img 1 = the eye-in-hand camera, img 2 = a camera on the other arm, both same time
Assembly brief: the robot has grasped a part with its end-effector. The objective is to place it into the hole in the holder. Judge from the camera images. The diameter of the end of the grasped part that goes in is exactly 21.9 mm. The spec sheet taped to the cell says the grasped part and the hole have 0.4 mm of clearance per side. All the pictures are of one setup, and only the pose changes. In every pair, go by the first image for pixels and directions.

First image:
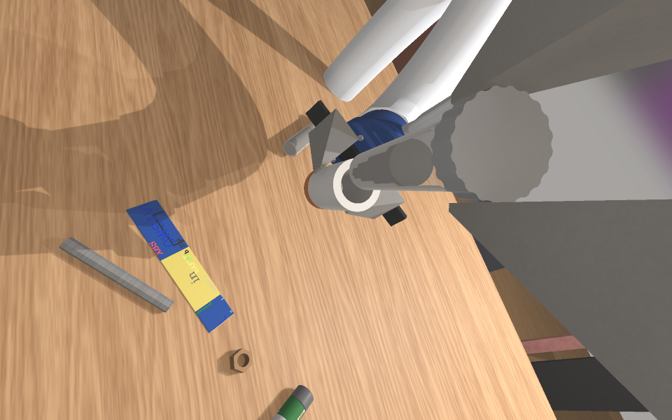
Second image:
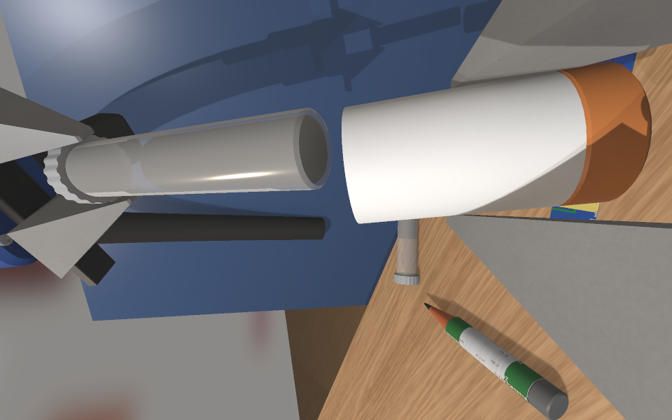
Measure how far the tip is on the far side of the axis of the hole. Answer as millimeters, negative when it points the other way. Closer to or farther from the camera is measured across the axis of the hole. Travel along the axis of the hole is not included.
2.7

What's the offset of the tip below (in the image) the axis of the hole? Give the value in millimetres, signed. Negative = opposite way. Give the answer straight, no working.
-7.4
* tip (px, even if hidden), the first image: (366, 171)
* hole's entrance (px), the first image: (357, 185)
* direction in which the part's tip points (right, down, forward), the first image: [-0.19, -0.07, 0.98]

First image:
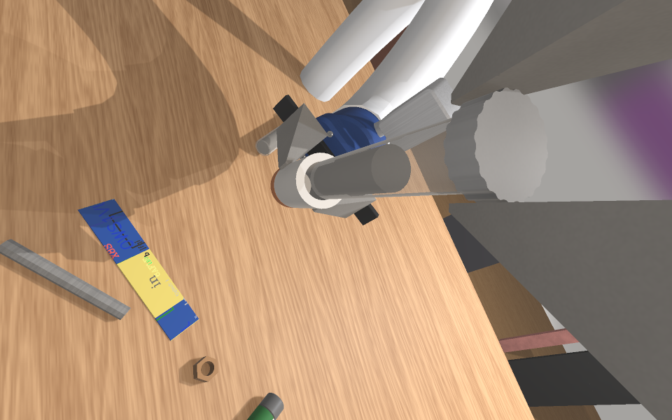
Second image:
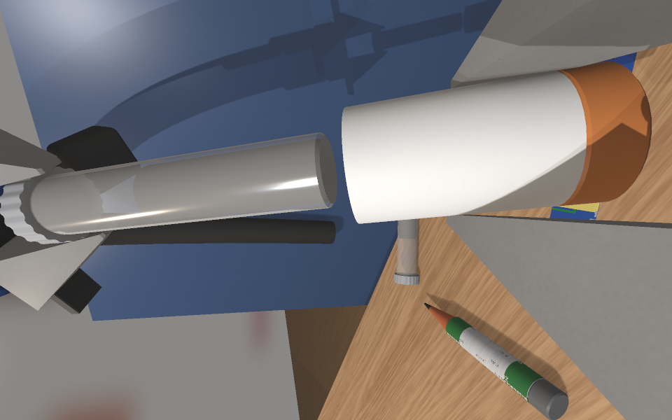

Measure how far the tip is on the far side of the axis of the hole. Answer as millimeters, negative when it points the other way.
0.0

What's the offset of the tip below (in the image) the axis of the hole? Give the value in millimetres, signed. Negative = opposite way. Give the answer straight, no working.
0.0
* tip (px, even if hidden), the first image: (327, 179)
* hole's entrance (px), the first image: (322, 180)
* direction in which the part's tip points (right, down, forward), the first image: [-0.44, -0.02, 0.90]

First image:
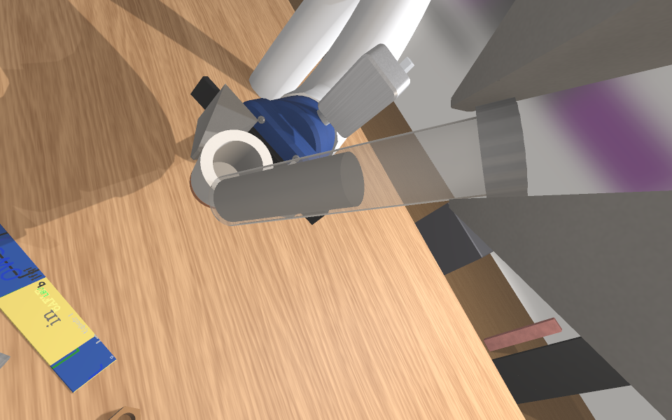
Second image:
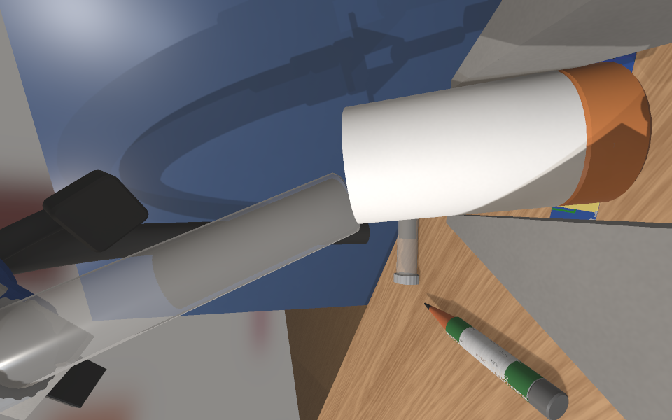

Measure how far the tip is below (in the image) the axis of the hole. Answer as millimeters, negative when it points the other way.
17.6

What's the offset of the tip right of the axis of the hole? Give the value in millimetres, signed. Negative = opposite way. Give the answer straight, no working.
-5.2
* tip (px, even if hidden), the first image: (228, 200)
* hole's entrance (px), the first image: (239, 164)
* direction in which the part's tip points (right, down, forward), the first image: [-0.88, 0.11, 0.47]
